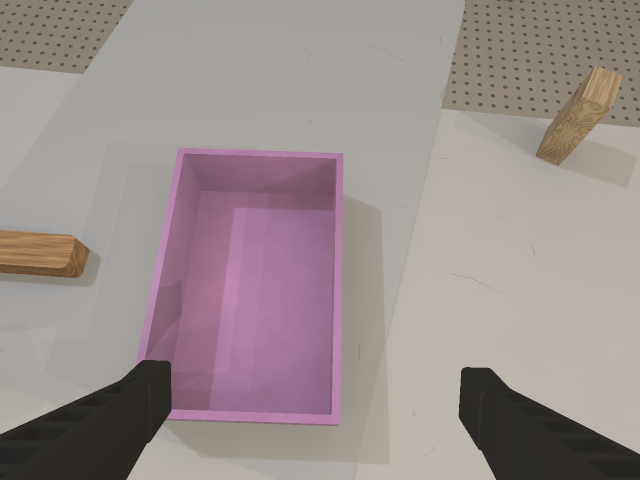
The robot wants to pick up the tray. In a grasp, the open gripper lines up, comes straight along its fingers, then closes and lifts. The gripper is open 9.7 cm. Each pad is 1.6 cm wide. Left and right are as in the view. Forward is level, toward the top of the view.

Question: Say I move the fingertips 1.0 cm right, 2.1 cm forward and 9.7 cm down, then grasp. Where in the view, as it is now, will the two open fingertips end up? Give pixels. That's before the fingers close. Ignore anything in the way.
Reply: (247, 363) and (420, 367)

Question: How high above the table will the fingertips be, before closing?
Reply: 1.2 cm

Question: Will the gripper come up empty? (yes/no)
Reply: yes
